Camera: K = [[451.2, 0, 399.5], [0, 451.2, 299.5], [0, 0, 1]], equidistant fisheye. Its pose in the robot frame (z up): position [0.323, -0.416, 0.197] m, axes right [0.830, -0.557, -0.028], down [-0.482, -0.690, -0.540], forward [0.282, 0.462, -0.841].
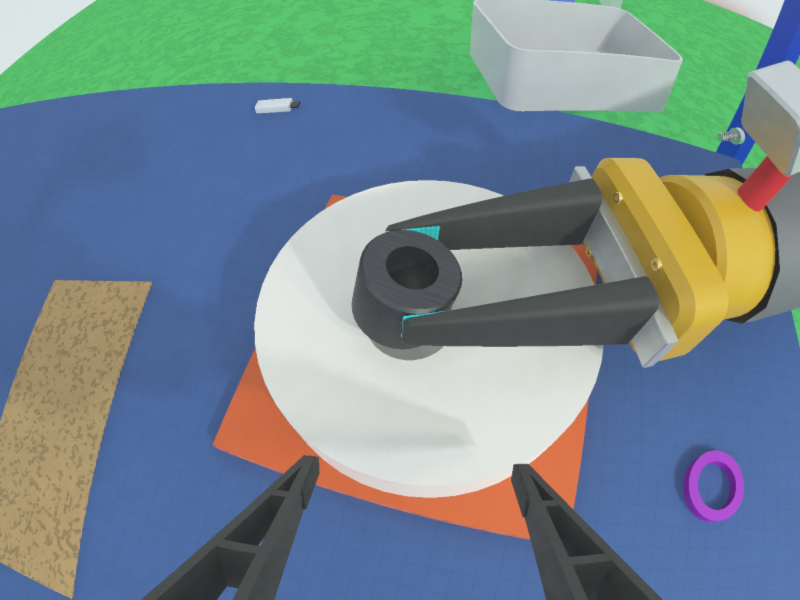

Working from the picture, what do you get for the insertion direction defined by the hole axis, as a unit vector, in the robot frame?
[0.00, 0.00, -1.00]

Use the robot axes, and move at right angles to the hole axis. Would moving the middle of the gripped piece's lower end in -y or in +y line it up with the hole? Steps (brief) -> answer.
Move right ≈ 4.4 mm, along [0.85, -0.53, 0.00]
Move away from the camera ≈ 0.5 mm, along [0.53, 0.85, 0.00]
y: 4.4 × -0.53 + 0.5 × 0.85 = -1.9 mm
Answer: -y

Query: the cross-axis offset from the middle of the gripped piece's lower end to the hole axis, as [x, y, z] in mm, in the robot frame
[4.0, -1.9, 0.0]

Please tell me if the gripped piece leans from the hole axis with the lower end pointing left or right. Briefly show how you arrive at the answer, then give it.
Lower end at (398, 307)
20 mm back along its center line: (409, 276)
If it were straight, that would be at (396, 277)
The difference has a component of 12.8 px right
At about 2.87 px/mm, that's 12.8 / 2.87 = 4.5 mm
Its tail end leans asin(4.5 / 20) = 13° that way, so its lower end points left
Answer: Left

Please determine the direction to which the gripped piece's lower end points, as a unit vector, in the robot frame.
[-0.20, 0.10, -0.97]

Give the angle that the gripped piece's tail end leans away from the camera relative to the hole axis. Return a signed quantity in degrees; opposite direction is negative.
1

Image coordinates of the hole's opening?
(409, 319)

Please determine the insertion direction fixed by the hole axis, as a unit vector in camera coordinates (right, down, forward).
[0.03, 0.54, 0.84]

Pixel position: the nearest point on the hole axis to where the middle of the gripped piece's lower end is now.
(409, 306)

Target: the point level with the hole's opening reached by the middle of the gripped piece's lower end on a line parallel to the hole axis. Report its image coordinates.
(398, 321)
